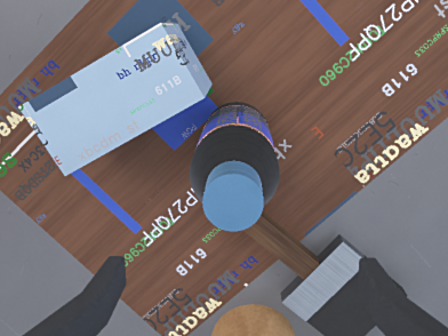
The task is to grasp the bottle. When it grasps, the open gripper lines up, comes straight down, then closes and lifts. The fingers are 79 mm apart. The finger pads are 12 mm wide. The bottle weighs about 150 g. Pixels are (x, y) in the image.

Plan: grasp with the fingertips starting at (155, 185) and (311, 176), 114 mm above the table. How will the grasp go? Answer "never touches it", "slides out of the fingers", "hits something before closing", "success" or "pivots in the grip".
success
